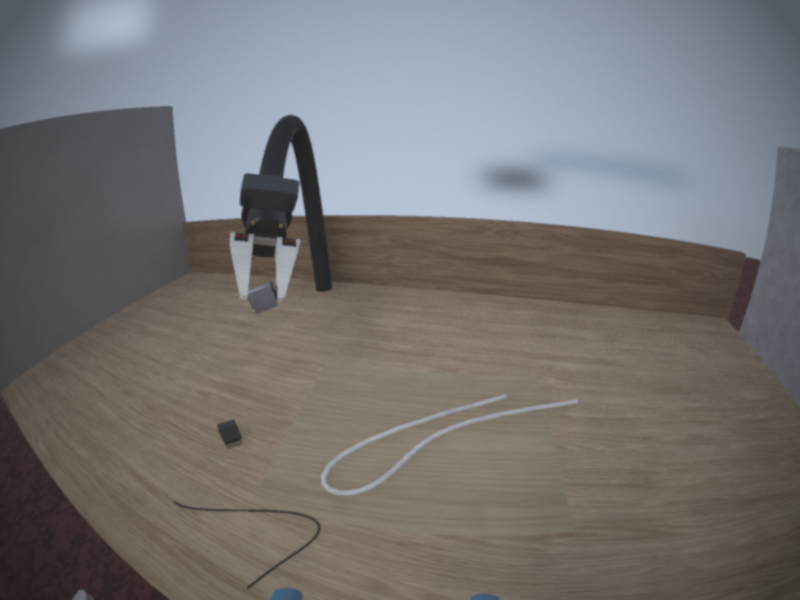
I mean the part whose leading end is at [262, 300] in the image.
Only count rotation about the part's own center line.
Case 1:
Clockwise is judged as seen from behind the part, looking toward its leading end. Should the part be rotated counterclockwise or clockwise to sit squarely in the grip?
counterclockwise

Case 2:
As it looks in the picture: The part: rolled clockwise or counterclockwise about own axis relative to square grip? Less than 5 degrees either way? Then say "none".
counterclockwise

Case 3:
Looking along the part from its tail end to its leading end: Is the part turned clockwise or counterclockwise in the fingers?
clockwise
